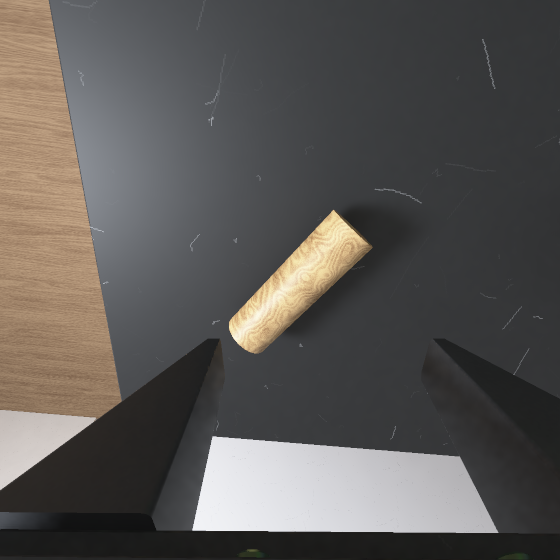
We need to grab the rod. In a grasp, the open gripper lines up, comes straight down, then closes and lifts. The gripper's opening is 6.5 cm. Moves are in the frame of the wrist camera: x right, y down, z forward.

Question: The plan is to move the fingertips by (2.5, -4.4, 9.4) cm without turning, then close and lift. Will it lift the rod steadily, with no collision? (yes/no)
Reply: no
